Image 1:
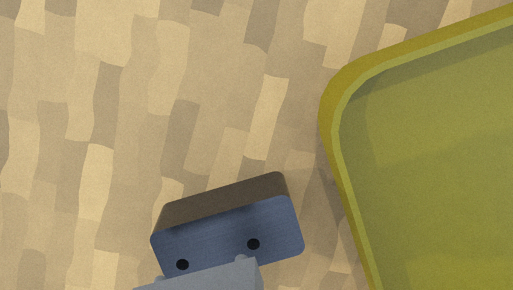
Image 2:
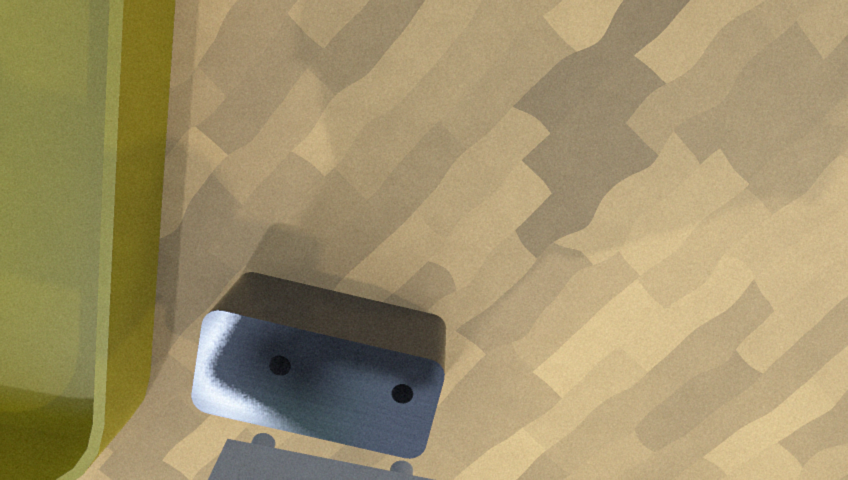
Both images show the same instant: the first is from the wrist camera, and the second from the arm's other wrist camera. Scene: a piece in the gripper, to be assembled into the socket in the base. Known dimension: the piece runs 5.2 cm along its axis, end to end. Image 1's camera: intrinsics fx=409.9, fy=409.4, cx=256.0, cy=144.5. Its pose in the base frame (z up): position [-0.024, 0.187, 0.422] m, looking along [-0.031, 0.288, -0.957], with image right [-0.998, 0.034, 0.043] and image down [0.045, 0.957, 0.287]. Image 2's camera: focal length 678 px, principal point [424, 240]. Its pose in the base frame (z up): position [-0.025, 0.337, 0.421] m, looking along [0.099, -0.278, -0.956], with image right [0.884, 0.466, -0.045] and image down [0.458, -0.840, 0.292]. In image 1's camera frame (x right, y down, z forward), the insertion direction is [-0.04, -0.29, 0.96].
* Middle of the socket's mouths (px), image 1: [217, 254]
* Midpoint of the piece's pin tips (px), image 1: [201, 269]
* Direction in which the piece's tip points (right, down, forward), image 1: [0.00, -0.30, 0.95]
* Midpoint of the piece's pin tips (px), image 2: [333, 454]
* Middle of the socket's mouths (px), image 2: [341, 379]
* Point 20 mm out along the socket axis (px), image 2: [323, 433]
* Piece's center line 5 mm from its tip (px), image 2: [330, 471]
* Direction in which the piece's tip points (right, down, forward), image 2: [0.00, -0.30, 0.95]
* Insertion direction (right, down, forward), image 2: [0.04, -0.29, 0.96]
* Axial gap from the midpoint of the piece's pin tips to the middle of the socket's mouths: 16.9 mm
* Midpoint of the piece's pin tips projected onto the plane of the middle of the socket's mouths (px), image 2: [347, 407]
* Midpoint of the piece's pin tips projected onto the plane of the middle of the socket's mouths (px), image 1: [205, 241]
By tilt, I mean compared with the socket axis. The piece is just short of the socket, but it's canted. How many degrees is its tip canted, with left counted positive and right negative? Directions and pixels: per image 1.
-2°
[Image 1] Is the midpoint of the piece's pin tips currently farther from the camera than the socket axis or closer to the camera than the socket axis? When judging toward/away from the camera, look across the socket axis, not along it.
Closer
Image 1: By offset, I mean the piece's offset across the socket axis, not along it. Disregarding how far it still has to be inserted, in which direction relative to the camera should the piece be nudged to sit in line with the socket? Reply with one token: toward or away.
away
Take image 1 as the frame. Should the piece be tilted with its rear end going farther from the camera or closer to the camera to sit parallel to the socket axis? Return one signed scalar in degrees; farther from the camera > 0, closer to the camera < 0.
-1
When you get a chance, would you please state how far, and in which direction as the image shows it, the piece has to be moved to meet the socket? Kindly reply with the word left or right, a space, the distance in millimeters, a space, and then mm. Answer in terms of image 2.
left 2.9 mm
